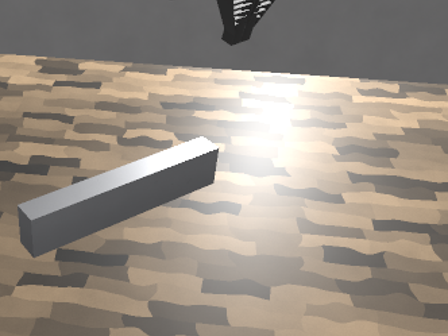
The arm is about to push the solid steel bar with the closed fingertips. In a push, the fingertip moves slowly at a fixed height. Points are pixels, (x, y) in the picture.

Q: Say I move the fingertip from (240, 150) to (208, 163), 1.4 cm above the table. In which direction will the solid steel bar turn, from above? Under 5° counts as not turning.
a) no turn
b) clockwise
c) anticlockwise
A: a
